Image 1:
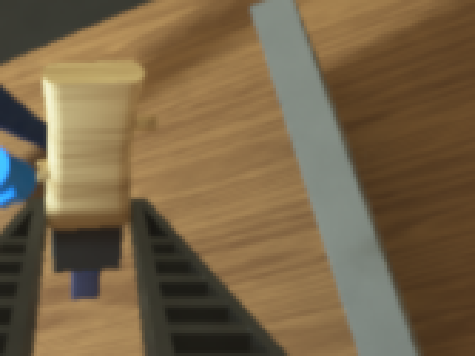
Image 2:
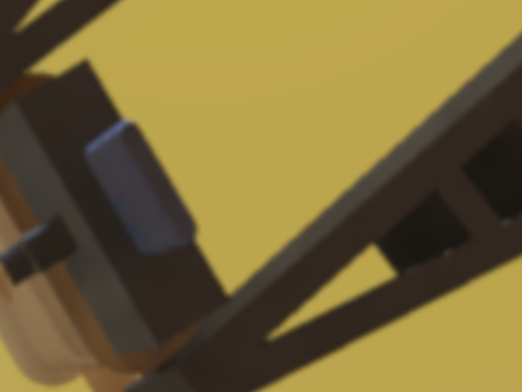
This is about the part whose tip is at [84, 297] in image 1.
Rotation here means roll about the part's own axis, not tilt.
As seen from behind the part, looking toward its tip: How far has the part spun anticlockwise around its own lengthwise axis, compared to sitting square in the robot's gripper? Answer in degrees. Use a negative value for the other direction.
7
